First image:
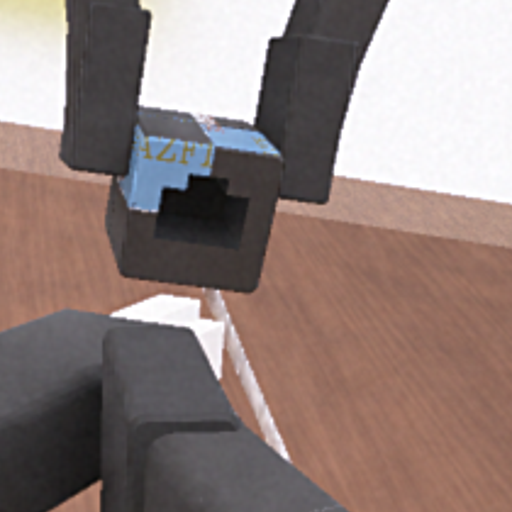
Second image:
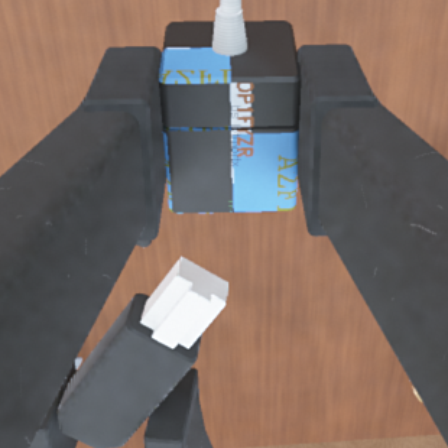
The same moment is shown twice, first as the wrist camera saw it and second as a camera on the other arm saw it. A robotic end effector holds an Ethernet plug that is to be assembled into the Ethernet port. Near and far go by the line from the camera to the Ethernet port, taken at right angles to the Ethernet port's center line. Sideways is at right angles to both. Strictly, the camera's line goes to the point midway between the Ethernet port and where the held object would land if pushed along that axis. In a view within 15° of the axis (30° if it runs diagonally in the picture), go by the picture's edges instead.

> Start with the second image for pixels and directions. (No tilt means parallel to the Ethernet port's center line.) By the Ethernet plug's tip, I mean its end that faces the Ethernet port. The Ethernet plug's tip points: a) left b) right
b
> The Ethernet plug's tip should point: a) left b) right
a
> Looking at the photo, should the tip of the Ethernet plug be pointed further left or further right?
It should be pointed further left.
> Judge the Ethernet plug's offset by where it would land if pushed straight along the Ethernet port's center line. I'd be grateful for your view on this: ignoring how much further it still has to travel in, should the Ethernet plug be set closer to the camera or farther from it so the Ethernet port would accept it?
closer
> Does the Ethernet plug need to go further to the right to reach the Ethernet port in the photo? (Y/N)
Y
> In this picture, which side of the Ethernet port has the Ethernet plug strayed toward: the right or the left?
It has strayed toward the left.
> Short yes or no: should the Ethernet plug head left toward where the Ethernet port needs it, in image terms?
No
